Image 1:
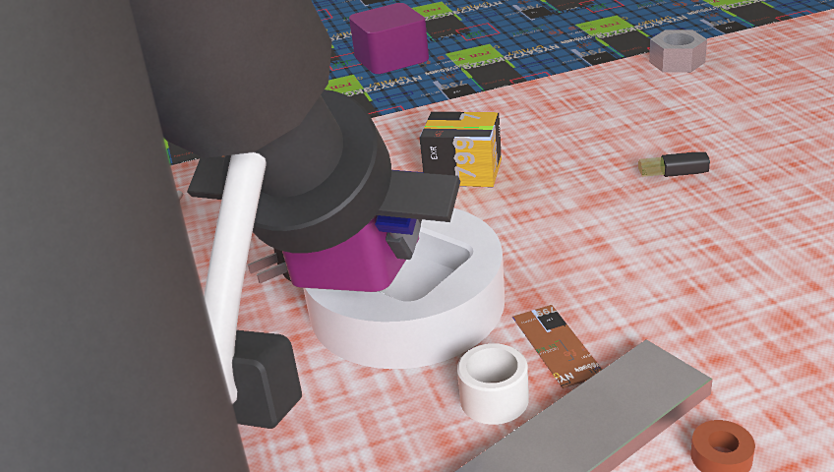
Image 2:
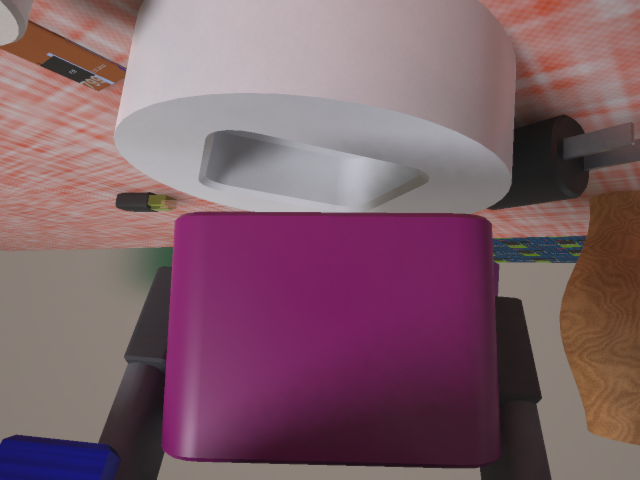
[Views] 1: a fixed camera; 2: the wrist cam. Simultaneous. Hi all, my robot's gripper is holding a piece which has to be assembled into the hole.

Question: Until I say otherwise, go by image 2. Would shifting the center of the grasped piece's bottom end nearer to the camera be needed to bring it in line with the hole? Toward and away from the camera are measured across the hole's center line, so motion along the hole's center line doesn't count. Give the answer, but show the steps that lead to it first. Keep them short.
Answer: Image 2: leading end at (332, 236), hole at (303, 181)
Image 1: leading end at (356, 260), hole at (405, 259)
Let g be the gap along the axis, d the offset away from image 2's camera, and s the offset to the right in image 2
s ≈ 8.9 mm
In image 2 it looks 11.1 mm out along the axis: 0.96 g + 0.28 d - 0.01 s = 11.1
In image 1 it looks -24.6 mm across the axis (right is positive): 0.47 d - 0.88 s = -24.6
Solving: g = 22.1 mm, d = -35.7 mm
So: No
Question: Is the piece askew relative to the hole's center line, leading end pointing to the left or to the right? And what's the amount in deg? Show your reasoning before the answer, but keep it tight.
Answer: Leading end at (332, 236)
30 mm back along its center line: (330, 379)
If it were straight, that would be at (317, 379)
The difference has a component of 13.7 px to the right
At about 4.82 px/mm, that's 13.7 / 4.82 = 2.8 mm
Its tail end leans asin(2.8 / 30) = 5° that way, so its leading end points to the left
So: Left, 5 degrees
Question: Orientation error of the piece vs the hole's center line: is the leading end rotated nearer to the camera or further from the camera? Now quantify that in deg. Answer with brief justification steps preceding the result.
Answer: Leading end at (332, 236)
30 mm back along its center line: (330, 379)
If it were straight, that would be at (317, 379)
The difference has a component of 0.5 px further from the camera
At about 0.71 px/mm, that's 0.5 / 0.71 = 0.7 mm
Its tail end leans asin(0.7 / 30) = 1° that way, so its leading end points nearer to the camera
So: Nearer, 1 degree
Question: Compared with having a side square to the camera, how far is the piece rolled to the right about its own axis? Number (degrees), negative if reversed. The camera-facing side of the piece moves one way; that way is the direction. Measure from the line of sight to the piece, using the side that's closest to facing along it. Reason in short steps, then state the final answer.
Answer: Across its leading end, its midline runs from (211, 235) to (455, 238)
Square to the camera, that would run from (211, 235) to (454, 238)
So it's rolled about 0°
So: 0
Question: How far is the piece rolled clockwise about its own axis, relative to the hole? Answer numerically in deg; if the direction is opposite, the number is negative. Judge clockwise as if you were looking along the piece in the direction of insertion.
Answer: -19
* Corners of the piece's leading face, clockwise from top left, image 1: (331, 231), (421, 234), (384, 293), (288, 286)
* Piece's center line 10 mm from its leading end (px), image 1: (352, 243)
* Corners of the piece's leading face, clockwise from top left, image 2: (167, 211), (499, 213), (429, 252), (237, 250)
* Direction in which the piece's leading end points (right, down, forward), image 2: [0.01, -0.99, 0.14]
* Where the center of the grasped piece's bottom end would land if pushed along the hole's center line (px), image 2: (342, 140)
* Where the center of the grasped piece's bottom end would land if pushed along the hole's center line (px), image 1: (362, 294)
